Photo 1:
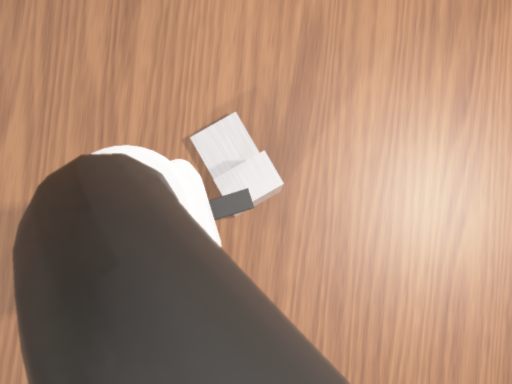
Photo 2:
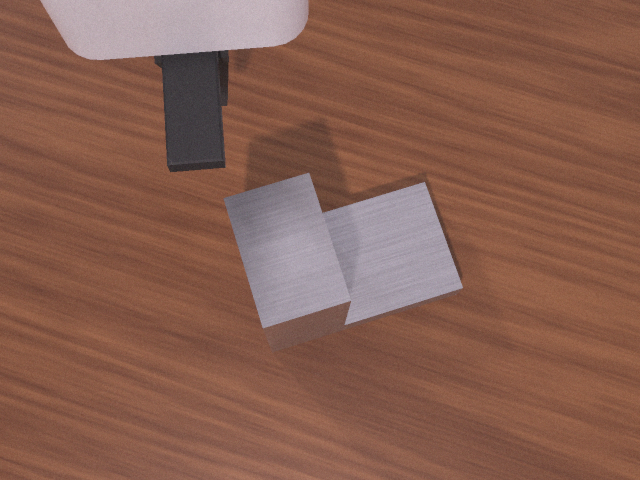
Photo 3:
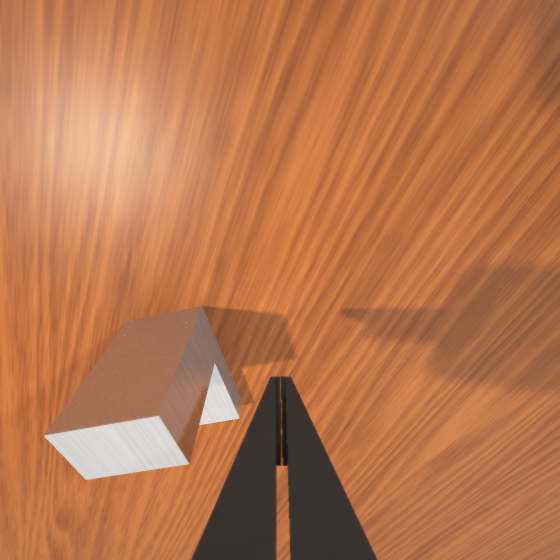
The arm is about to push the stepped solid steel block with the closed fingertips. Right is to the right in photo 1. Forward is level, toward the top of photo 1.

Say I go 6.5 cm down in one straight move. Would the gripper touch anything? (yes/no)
yes
